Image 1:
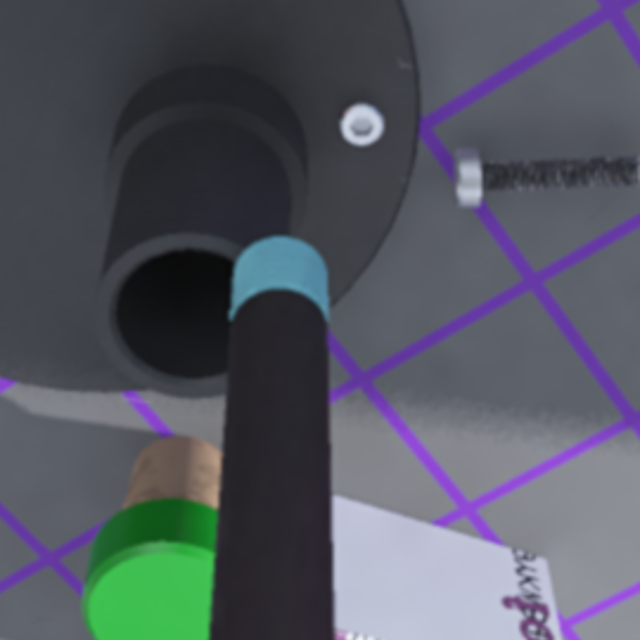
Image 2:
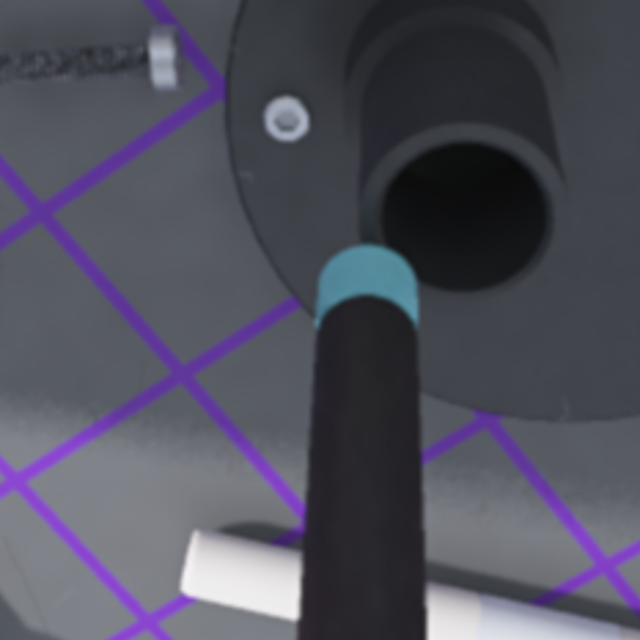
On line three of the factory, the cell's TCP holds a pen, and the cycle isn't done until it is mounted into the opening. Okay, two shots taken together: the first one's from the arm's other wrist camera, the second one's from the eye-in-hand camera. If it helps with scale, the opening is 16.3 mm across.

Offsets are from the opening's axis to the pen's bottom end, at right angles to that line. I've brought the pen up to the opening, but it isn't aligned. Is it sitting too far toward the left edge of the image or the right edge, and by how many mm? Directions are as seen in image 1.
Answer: The right edge, 9 mm
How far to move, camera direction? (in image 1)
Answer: 7 mm away from the camera.
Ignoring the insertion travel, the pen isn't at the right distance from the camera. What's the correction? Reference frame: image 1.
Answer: Move it farther from the camera.
